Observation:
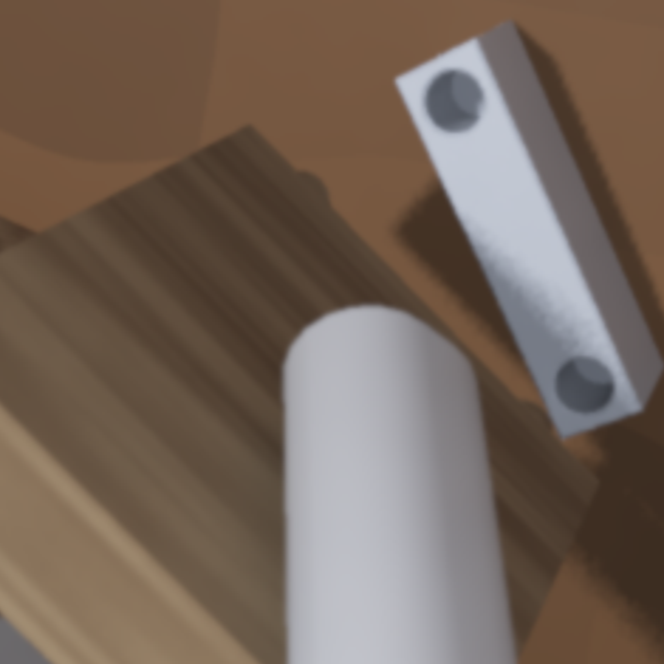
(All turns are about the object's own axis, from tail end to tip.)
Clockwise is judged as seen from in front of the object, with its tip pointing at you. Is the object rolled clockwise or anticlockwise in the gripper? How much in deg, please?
4° clockwise
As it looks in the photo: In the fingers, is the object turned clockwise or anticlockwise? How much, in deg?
4° anticlockwise
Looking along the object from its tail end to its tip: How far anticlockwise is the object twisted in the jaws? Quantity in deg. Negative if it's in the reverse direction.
4
